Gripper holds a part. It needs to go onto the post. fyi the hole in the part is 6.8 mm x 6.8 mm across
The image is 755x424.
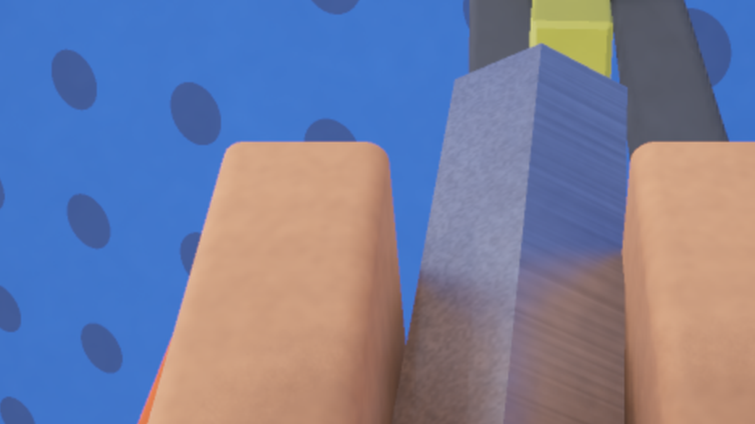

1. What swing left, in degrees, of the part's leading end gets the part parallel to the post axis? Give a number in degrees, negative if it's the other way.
+2
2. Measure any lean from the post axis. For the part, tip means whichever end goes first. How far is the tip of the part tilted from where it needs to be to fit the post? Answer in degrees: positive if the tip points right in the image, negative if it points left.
+2°
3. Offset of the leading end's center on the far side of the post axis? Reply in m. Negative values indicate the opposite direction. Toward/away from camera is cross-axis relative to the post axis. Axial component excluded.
+0.0004
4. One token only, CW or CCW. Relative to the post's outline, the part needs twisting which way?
CCW
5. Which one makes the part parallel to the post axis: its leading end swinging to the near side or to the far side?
far side
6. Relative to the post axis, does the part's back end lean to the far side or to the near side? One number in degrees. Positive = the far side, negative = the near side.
+17
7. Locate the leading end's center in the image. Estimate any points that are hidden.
(540, 118)
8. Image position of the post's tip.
(570, 62)
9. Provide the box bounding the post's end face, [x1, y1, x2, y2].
[535, 28, 607, 95]
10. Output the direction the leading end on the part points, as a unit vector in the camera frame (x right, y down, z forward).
[0.08, -0.69, 0.72]
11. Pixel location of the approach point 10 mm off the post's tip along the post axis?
(571, 111)
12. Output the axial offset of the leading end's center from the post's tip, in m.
0.0104 m
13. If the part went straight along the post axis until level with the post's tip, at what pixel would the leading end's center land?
(542, 67)
